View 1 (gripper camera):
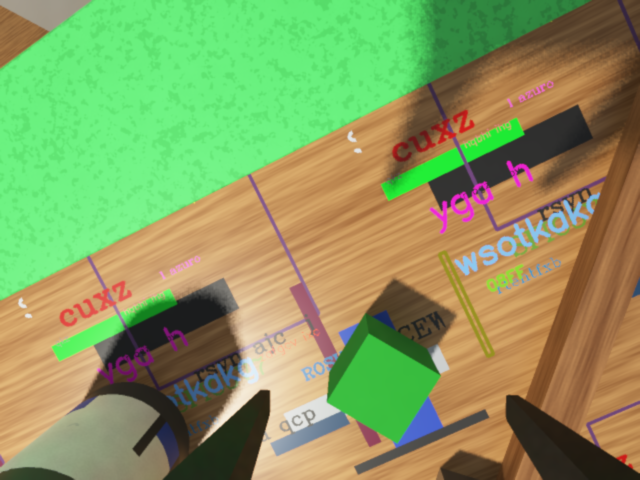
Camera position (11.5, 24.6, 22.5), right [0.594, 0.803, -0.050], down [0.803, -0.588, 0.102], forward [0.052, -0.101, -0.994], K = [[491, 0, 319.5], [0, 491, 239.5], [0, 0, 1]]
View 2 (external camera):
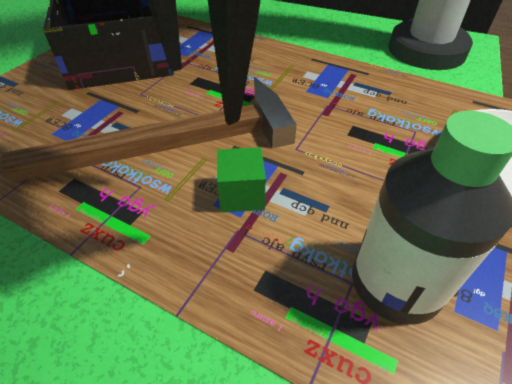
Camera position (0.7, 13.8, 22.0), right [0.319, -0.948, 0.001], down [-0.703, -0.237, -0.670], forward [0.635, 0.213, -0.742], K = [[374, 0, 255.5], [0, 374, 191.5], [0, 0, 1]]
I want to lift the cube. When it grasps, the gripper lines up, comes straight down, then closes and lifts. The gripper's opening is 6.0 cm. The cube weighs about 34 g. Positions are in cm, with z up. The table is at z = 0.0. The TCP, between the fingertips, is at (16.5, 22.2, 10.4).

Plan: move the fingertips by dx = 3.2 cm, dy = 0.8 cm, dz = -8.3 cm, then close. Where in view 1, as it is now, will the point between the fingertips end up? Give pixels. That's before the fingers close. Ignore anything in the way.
(429, 366)

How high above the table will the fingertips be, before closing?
2.0 cm

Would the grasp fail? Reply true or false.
true
